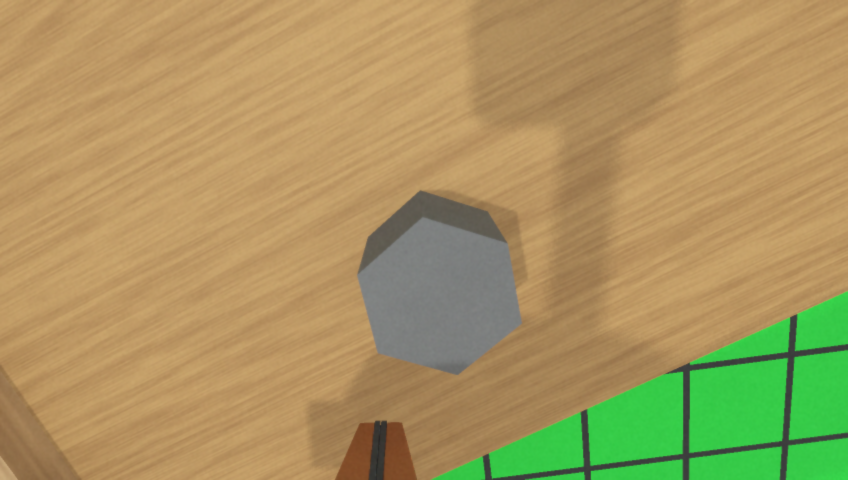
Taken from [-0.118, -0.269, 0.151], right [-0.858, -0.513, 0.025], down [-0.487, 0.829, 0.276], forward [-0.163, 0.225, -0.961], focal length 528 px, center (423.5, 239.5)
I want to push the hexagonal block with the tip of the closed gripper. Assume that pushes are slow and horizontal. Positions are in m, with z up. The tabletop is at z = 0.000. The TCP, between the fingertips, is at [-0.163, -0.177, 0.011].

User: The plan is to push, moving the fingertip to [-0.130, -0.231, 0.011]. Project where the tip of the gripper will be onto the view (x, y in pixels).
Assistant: [377, 234]

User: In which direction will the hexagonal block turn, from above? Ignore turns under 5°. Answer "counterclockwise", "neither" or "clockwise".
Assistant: clockwise

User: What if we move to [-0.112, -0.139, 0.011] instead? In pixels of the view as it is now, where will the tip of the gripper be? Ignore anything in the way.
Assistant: [179, 453]
